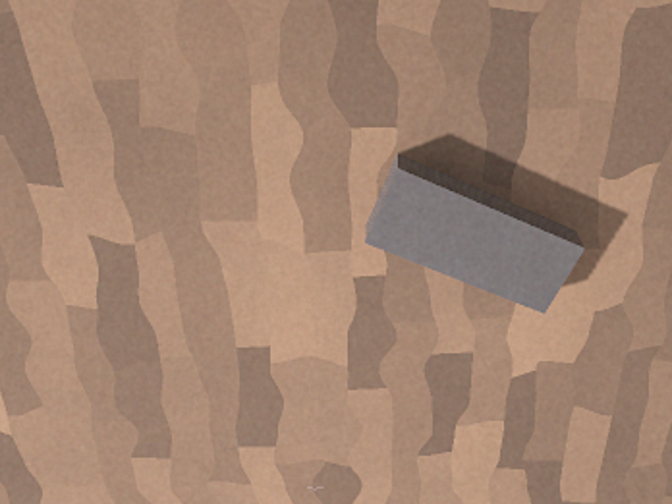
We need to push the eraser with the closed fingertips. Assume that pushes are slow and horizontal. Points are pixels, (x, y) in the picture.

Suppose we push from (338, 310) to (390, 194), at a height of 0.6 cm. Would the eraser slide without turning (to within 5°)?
No
